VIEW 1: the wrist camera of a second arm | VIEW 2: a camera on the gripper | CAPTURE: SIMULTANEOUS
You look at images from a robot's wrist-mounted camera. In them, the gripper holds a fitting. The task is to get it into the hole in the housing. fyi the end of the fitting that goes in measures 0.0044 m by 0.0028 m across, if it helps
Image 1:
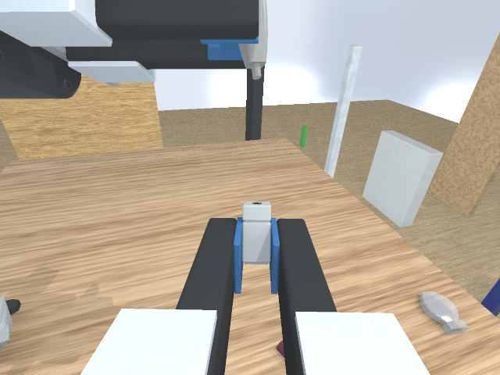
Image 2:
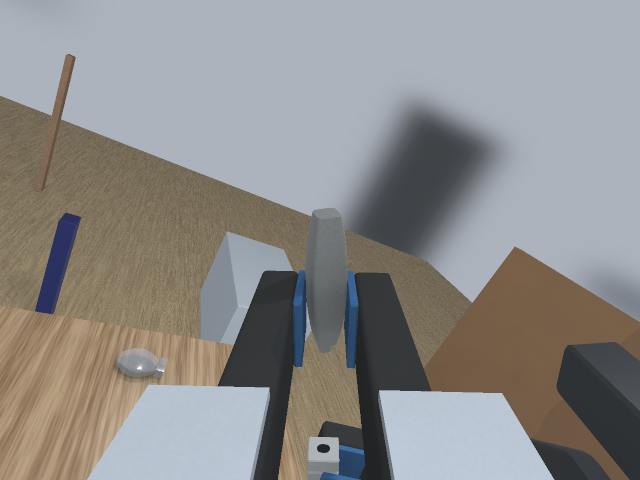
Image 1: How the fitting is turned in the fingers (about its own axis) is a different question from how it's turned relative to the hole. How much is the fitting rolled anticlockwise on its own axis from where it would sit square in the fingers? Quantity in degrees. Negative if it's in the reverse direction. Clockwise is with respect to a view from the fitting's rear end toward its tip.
21
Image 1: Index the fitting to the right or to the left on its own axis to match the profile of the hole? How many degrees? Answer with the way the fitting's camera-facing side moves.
left, 21°
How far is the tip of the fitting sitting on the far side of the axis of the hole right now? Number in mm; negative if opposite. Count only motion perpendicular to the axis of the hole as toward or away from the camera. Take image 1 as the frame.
0.0
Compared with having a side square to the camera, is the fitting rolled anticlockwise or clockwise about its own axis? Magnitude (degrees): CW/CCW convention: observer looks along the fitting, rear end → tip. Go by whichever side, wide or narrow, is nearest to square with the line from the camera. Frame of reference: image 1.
Can't tell exactly from this view: probably between 8° clockwise and 34° anticlockwise. I'd look again from closer, or from another side.
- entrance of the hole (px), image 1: (256, 203)
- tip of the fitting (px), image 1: (257, 77)
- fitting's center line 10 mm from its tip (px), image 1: (254, 51)
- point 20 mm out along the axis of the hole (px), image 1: (257, 154)
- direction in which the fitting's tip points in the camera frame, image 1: [0.11, 0.99, 0.09]
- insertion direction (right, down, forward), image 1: [-0.01, 1.00, 0.09]
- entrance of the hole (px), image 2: (323, 448)
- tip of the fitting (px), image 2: (325, 349)
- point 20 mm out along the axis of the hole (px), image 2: (324, 411)
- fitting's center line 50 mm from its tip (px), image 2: (326, 221)
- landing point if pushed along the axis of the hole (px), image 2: (323, 449)
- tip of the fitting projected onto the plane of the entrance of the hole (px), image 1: (256, 203)
